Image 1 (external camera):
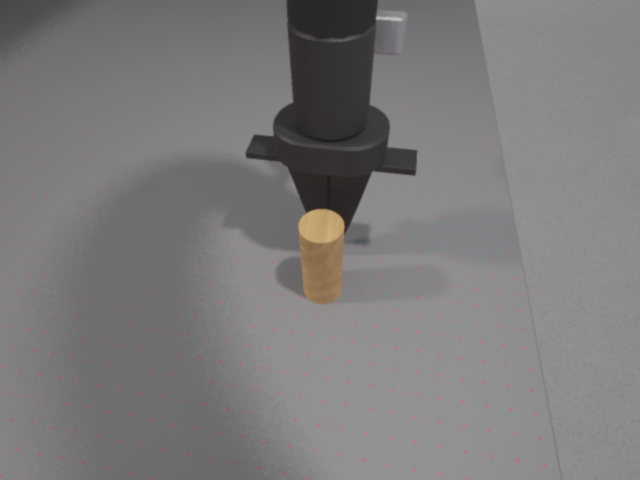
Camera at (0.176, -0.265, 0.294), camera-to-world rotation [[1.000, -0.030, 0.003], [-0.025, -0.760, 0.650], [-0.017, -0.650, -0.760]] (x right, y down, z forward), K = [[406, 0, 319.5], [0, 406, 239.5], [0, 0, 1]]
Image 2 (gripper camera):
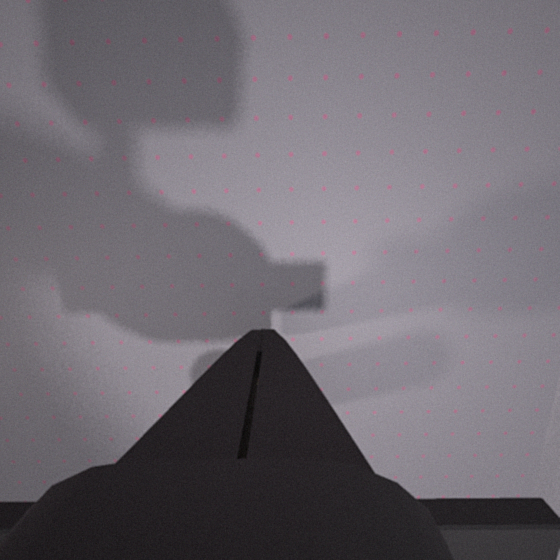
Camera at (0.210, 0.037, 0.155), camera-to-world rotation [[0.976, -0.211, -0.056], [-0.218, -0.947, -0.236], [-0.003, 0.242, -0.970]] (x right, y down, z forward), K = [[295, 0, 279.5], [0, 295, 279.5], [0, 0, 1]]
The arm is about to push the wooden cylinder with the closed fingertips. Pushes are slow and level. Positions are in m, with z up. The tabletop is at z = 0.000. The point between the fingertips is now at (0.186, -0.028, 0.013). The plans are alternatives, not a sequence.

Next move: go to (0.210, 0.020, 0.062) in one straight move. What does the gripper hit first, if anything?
Nothing

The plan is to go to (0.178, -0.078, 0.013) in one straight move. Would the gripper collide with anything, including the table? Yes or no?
Yes

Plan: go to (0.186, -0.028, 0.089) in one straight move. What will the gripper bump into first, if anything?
Nothing

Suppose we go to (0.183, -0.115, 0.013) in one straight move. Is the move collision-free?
No.

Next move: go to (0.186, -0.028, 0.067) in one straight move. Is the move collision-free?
Yes.
